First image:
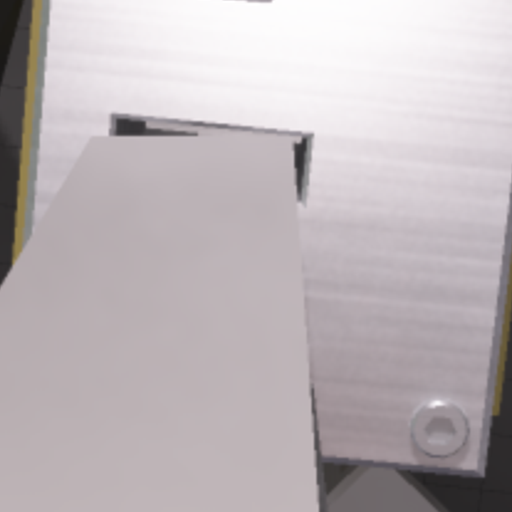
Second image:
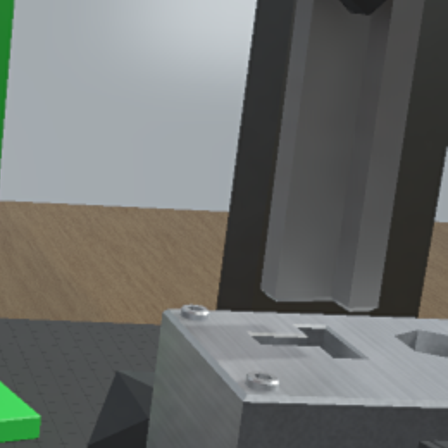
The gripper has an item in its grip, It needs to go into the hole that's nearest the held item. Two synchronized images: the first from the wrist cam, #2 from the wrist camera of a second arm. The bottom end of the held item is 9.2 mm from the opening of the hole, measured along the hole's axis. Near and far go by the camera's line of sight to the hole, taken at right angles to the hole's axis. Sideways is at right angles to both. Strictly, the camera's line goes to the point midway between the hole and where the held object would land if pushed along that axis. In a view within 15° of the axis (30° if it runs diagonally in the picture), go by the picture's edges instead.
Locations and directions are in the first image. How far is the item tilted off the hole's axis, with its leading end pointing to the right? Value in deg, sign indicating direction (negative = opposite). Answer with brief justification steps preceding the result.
Leading end at (193, 231)
50 mm back along its center line: (164, 379)
If it were straight, that would be at (153, 363)
The difference has a component of 10.8 px to the right
At about 14.02 px/mm, that's 10.8 / 14.02 = 0.8 mm
Its back end leans asin(0.8 / 50) = 1° that way, so its leading end points to the left
Final answer: -1
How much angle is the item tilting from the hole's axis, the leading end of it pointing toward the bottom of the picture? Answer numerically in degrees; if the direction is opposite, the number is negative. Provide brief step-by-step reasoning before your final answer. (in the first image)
Leading end at (193, 231)
50 mm back along its center line: (164, 379)
If it were straight, that would be at (153, 363)
The difference has a component of 15.7 px toward the bottom of the picture
At about 13.61 px/mm, that's 15.7 / 13.61 = 1.2 mm
Its back end leans asin(1.2 / 50) = 1° that way, so its leading end points toward the top of the picture
Final answer: -1
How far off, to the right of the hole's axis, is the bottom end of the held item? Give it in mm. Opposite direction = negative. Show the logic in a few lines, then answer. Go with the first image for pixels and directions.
Leading end at (193, 231), hole at (203, 222)
Gap along the axis ≈ 9.2 mm
Pushed straight in, it lands at (198, 215)
Its miss has a component of 4.3 px to the left
Scale that way ≈ 9.71 px/mm
Offset = 4.3 / 9.71 = 0.4 mm
Final answer: -0.4
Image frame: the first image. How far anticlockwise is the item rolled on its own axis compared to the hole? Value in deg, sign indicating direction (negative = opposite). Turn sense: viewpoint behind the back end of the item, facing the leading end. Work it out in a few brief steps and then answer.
Across its leading end, its midline runs from (106, 232) to (280, 231)
Matched to the hole, that would run from (106, 223) to (279, 240)
So it's rolled about 6° anticlockwise
Final answer: 6
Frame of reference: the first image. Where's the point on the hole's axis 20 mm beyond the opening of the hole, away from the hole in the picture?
(191, 262)
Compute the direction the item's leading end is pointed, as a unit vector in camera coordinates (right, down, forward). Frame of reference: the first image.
[-0.02, -0.18, 0.98]
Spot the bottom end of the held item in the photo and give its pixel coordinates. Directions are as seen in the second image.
(309, 298)
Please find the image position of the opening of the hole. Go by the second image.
(300, 339)
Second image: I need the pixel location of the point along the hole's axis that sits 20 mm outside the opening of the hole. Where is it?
(314, 249)
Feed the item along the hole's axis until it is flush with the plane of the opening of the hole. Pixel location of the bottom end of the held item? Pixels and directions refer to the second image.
(303, 339)
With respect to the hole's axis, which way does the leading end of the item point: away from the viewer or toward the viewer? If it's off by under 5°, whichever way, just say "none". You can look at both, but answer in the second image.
none
